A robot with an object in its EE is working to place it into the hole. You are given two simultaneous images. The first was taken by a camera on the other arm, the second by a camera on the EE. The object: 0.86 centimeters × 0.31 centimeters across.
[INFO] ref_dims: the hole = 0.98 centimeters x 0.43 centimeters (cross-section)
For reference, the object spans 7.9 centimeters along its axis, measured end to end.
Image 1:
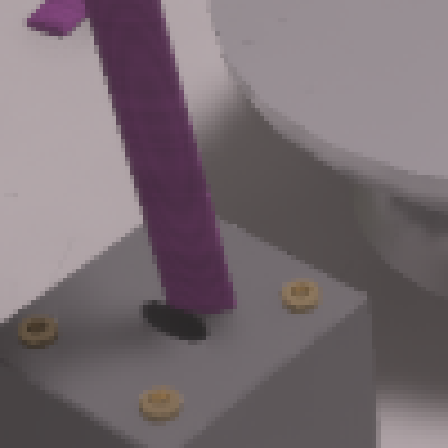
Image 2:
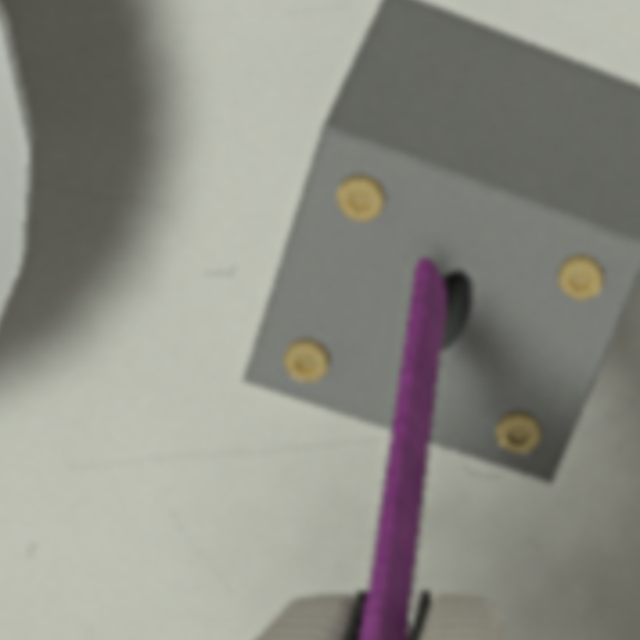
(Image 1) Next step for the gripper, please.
Tilt the object's rear end 6° to the right, pivoting on its tip. Twist it 23° clockwise, as seen from its rear end. Move the object 3.4 mm to the left. Then guide it straight in.
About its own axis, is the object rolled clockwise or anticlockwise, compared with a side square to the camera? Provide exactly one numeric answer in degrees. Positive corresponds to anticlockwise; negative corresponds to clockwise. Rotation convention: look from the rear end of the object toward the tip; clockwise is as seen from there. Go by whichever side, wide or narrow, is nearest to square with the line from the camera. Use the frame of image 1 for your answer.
-30
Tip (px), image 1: (202, 306)
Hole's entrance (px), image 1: (174, 321)
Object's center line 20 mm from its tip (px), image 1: (166, 168)
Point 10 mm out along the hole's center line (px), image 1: (165, 253)
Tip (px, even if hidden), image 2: (430, 292)
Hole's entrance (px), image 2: (447, 311)
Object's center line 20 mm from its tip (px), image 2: (415, 405)
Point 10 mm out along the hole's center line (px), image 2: (435, 357)
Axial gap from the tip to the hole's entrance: 2.0 mm
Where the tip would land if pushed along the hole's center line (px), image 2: (432, 283)
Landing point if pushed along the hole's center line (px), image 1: (204, 319)
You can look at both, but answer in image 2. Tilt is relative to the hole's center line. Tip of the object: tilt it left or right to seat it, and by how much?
Right by 4°
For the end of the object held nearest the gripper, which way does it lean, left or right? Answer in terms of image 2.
right
